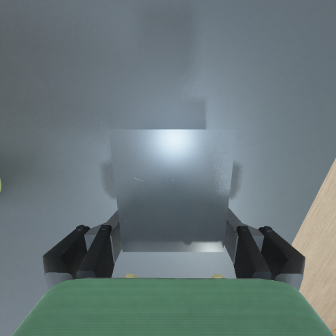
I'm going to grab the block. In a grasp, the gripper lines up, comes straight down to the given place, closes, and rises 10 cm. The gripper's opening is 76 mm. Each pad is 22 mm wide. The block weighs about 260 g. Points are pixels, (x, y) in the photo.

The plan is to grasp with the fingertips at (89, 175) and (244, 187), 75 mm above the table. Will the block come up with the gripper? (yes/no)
no
